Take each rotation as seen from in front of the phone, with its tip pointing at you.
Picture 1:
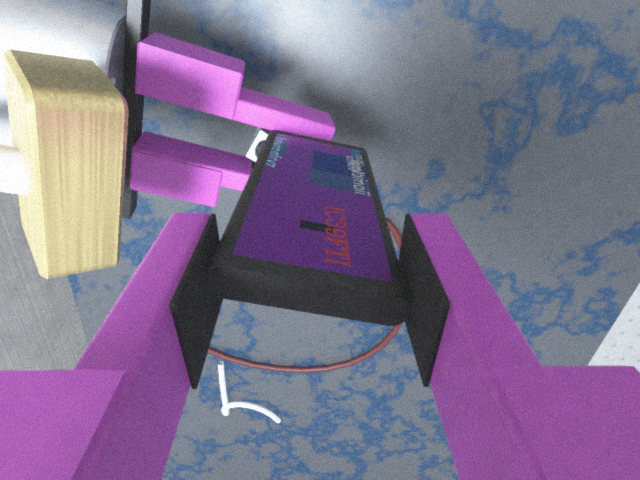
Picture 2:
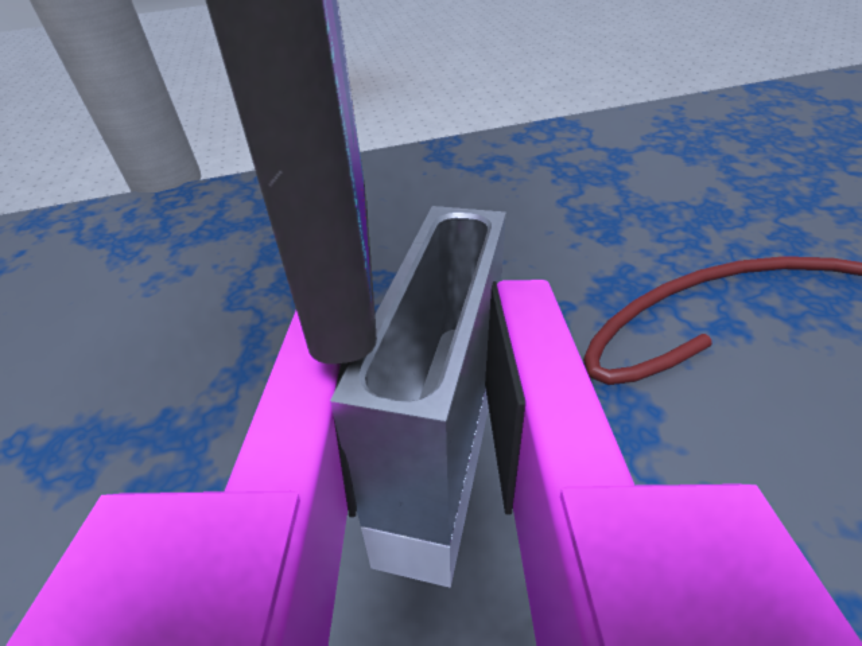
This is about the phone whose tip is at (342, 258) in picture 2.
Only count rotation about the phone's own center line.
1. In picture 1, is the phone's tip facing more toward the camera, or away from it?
away
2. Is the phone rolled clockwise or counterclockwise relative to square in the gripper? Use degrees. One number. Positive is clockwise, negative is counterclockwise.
-11
